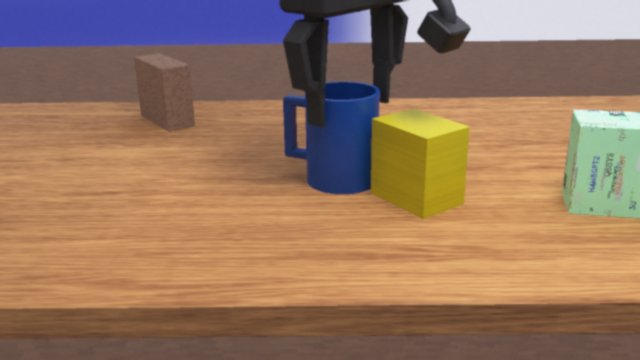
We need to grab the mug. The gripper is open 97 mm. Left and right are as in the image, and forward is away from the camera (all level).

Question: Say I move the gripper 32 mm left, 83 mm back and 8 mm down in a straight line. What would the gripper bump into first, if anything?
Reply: The mug
